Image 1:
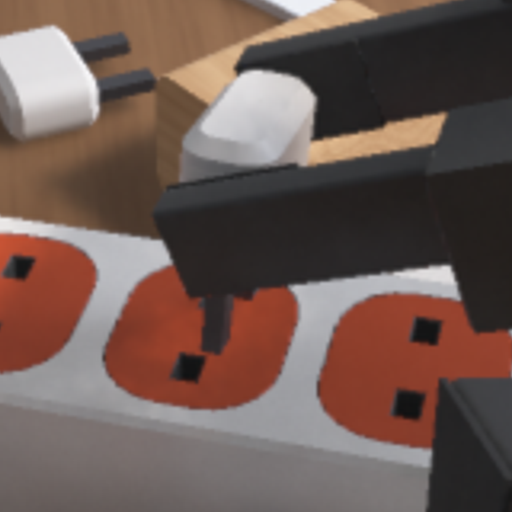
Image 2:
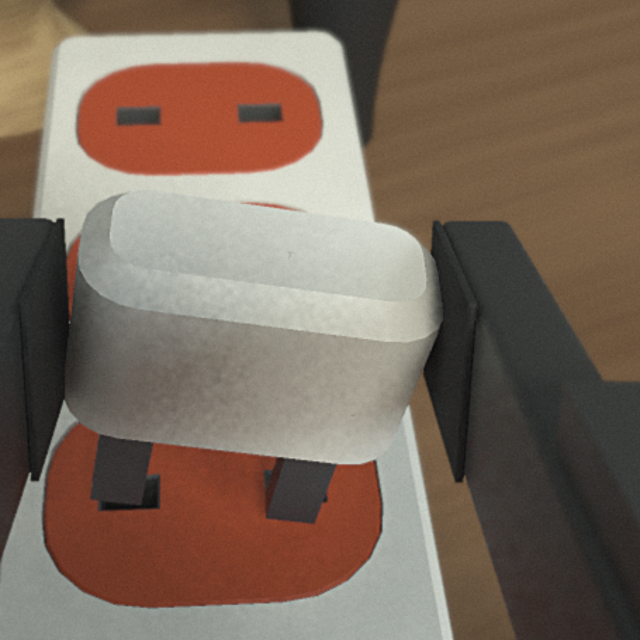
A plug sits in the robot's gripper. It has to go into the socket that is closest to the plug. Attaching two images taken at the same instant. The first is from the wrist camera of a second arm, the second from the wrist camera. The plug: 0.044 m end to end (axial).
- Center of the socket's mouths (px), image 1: (202, 331)
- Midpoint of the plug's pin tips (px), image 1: (231, 319)
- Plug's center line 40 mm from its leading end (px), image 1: (250, 127)
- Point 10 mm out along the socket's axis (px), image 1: (202, 292)
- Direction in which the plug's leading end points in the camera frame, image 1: [-0.05, 0.80, 0.60]
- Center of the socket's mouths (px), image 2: (212, 489)
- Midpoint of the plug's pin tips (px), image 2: (203, 501)
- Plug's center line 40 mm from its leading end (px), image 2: (262, 275)
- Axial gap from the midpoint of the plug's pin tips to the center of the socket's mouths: 5.4 mm
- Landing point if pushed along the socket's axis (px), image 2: (204, 527)
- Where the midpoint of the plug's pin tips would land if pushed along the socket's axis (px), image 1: (230, 340)

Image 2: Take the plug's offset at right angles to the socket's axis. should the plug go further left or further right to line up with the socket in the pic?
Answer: further right

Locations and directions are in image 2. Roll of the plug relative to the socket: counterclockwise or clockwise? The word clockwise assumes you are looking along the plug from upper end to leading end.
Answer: Clockwise

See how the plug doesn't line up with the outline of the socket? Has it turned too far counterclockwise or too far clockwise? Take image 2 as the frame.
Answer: clockwise

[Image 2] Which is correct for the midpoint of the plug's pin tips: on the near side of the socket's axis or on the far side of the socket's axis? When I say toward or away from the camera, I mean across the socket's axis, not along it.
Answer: Near side

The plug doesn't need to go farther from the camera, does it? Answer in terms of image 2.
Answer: Yes, it does.

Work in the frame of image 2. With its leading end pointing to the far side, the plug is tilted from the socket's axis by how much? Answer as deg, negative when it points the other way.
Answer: 2

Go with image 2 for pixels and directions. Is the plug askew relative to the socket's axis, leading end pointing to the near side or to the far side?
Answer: Far side

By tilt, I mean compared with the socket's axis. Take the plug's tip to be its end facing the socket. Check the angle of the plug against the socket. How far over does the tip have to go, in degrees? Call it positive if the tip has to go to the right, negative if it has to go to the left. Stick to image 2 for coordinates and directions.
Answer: +10°

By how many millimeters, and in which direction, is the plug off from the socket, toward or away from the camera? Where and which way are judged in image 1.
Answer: 2.7 mm toward the camera

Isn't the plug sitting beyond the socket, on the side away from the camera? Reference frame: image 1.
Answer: No
